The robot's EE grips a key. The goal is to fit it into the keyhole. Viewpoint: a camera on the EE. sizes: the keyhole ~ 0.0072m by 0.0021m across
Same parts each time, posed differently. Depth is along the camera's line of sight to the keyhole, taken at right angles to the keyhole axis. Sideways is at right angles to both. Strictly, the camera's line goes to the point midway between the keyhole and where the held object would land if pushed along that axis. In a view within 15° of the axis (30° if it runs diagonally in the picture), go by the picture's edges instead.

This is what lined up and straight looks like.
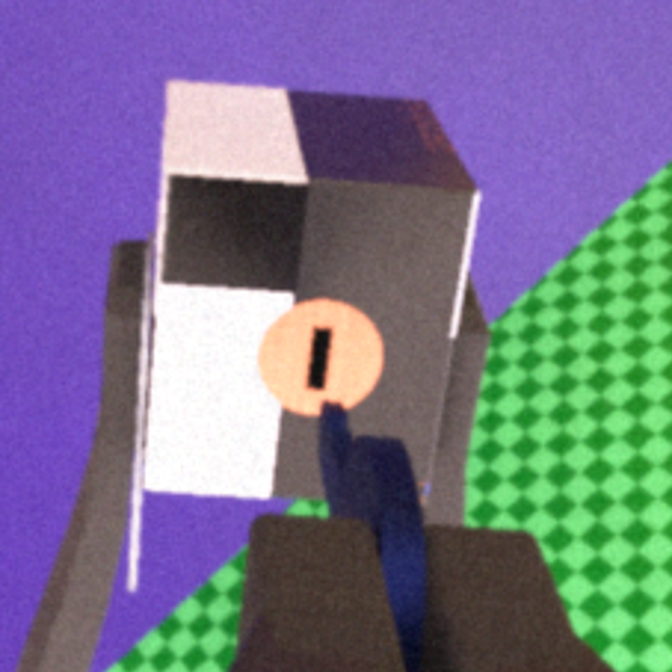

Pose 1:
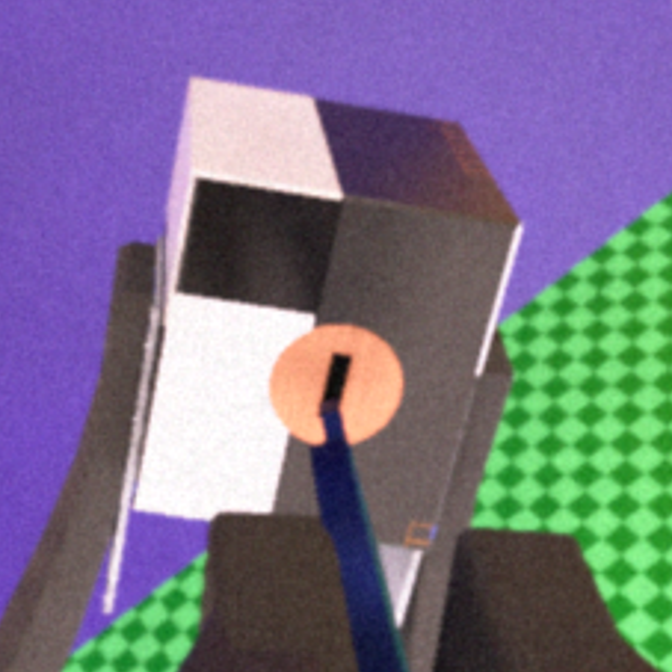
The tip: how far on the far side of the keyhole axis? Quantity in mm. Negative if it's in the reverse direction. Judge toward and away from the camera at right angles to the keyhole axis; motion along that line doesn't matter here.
1

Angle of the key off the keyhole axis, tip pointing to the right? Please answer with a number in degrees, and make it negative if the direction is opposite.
0

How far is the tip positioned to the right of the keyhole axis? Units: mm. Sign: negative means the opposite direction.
-1

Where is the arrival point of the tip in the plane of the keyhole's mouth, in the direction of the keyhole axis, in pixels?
[328, 399]

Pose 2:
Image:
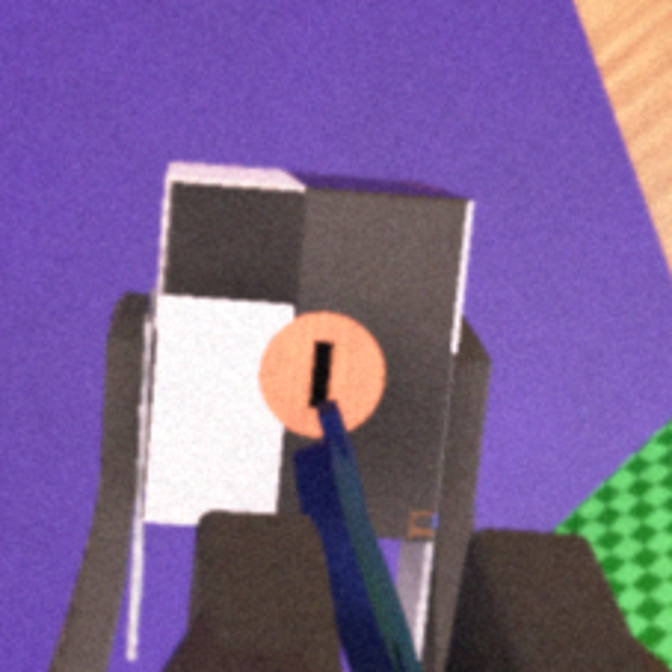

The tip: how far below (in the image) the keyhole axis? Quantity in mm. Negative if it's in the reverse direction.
1

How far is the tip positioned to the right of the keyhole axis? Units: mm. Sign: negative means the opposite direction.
0

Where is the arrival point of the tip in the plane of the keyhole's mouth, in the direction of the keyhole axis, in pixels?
[320, 388]

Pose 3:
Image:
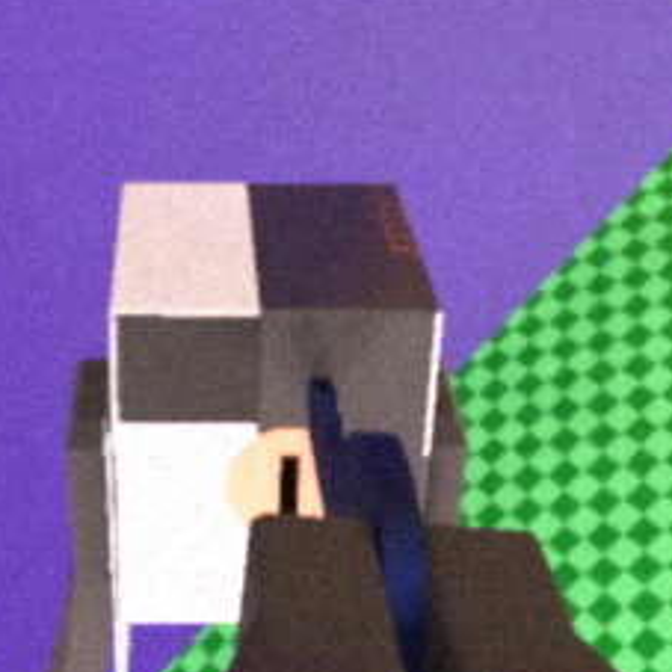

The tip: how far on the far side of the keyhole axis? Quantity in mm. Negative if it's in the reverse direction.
-11

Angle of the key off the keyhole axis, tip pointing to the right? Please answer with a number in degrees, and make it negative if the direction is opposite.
-1

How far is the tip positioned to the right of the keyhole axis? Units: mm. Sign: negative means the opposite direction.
4

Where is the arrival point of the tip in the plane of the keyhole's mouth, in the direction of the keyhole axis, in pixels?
[317, 382]

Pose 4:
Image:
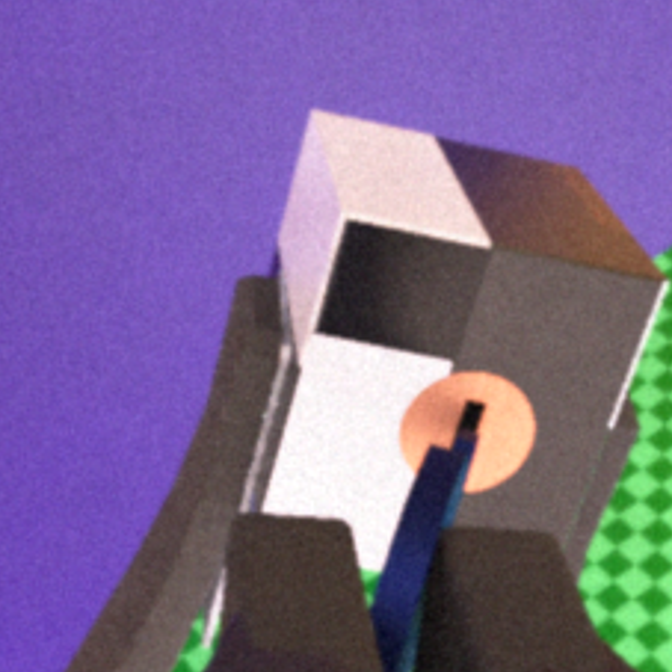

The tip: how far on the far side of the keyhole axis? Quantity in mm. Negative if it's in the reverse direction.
0

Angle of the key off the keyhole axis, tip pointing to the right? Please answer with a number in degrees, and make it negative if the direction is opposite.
16

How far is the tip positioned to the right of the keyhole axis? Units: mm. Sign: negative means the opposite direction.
0

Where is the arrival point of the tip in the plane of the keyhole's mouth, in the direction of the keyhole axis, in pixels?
[465, 433]

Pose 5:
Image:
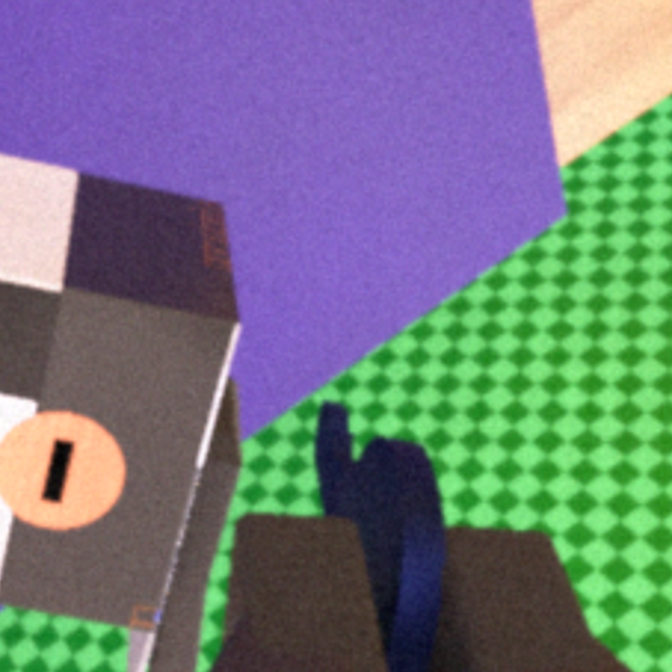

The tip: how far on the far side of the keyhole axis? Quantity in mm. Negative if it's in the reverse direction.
-5

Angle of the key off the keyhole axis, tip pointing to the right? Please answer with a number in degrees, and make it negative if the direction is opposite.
1

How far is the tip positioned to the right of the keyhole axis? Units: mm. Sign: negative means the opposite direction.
27

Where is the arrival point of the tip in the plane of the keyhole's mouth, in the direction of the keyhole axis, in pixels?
[328, 408]

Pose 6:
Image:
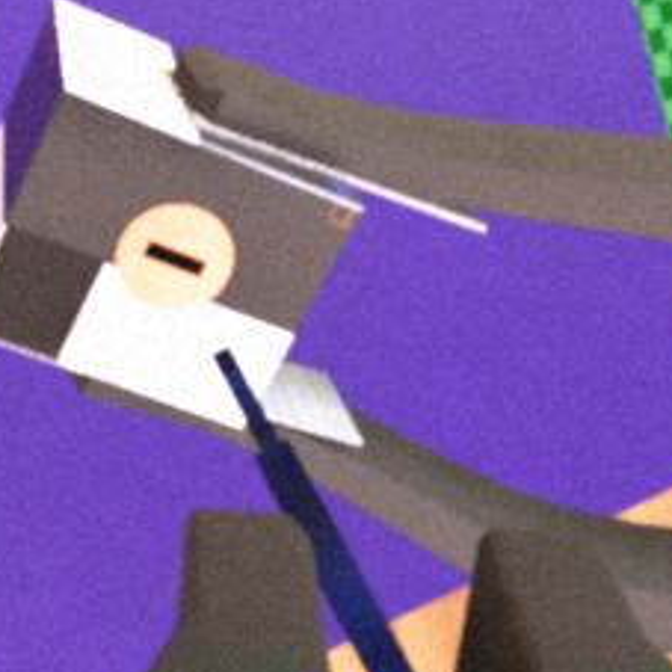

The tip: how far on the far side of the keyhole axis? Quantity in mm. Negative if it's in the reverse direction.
-3

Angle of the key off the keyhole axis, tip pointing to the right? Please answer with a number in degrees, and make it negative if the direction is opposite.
-8

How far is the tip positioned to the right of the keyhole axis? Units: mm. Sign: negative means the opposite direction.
2

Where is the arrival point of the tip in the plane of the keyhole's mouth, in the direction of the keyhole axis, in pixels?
[189, 230]

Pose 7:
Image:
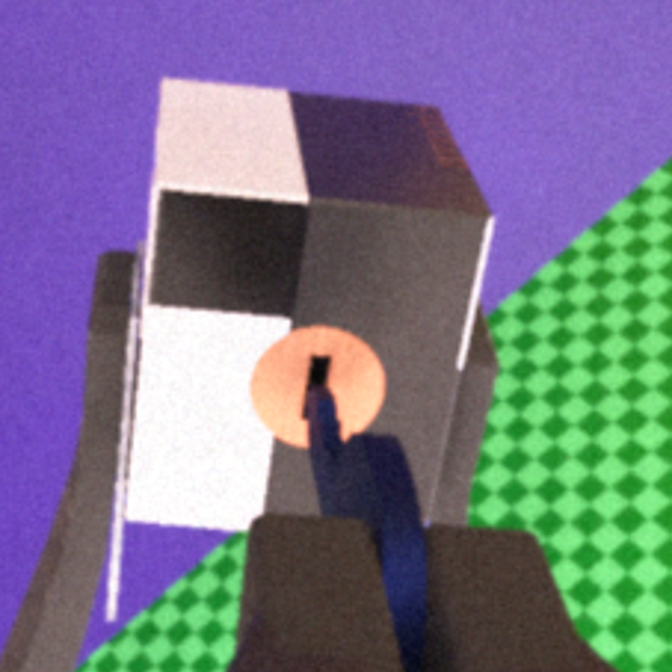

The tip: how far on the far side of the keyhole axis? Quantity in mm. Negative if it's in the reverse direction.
0

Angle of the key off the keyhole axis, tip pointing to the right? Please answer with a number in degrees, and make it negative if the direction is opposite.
-2

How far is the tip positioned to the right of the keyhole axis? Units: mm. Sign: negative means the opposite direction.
0

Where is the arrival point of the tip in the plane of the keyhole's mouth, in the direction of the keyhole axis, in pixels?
[316, 388]
